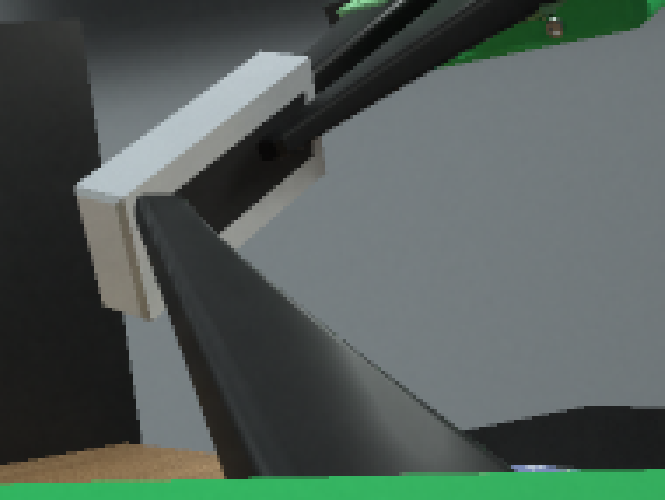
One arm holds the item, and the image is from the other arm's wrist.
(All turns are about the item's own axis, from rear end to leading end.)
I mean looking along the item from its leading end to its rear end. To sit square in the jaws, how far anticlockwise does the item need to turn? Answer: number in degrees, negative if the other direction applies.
+18
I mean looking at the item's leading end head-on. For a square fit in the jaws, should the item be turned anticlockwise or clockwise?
Anticlockwise
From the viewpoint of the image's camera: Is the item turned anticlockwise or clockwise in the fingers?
Clockwise
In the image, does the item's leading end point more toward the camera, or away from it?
Toward
